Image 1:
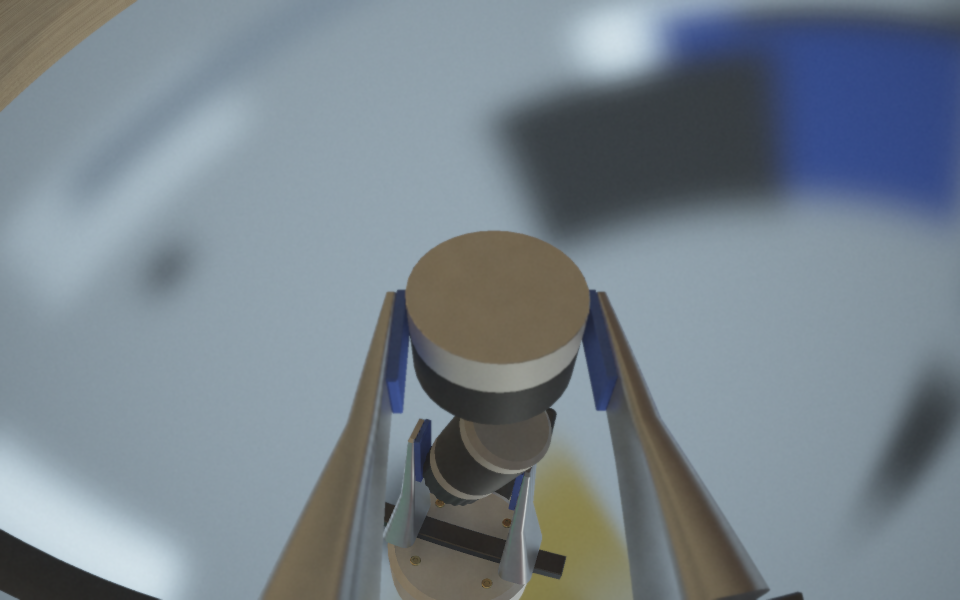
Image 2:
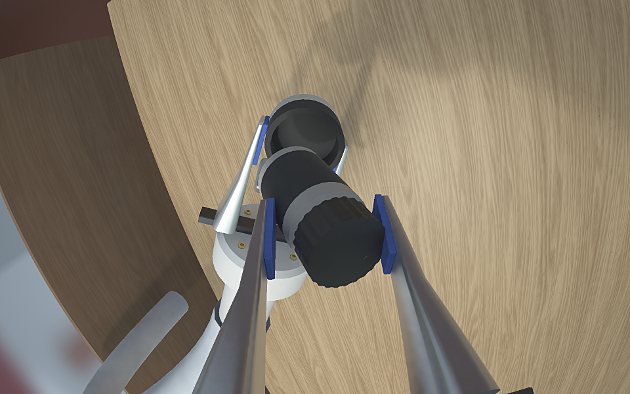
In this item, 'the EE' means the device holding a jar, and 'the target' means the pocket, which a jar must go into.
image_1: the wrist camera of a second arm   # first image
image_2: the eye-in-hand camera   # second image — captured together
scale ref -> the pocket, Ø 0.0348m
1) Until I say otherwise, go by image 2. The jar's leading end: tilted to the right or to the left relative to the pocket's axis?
Left
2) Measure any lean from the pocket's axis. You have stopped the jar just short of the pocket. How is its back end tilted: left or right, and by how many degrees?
Right, 20°
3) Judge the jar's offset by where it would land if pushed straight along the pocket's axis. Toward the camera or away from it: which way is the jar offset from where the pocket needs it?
Toward
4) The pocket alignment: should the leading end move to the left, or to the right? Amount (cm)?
Right, 0.70 cm
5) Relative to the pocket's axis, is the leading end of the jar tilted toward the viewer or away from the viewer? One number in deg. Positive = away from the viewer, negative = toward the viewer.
+1
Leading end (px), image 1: [511, 422]
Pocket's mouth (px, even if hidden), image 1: [493, 354]
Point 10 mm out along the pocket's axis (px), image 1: [492, 377]
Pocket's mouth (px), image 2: [304, 145]
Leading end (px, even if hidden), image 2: [290, 176]
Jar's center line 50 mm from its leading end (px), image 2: [343, 247]
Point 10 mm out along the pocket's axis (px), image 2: [305, 154]
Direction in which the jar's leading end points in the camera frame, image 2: [-0.38, -0.49, 0.78]
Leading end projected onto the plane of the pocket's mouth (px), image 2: [290, 144]
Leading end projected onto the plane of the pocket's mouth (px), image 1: [520, 359]
